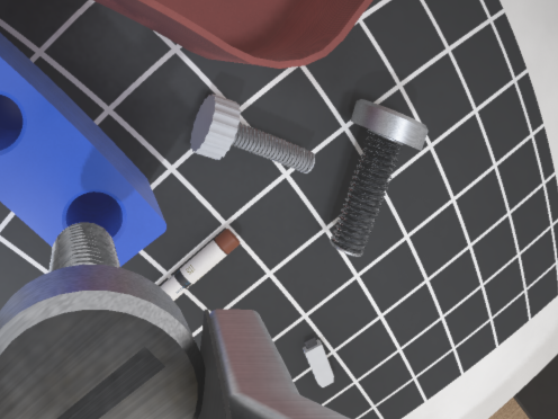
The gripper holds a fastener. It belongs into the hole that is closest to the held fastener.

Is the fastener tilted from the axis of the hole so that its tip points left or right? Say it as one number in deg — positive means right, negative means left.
-1

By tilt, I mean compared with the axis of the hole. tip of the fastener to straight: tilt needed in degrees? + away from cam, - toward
-7°

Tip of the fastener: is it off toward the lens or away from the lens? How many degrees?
Away from the lens, 7°

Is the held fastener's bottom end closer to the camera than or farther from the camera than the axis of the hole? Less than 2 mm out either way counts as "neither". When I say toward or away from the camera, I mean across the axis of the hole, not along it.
neither
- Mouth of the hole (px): (94, 219)
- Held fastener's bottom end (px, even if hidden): (83, 251)
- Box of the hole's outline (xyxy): [66, 193, 123, 245]
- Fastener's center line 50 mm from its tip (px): (87, 323)
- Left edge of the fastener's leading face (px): (55, 252)
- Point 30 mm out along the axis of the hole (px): (95, 254)
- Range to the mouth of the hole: 16.7 cm
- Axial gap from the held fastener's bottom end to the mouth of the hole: 26.2 mm
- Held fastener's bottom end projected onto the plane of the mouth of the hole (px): (84, 221)
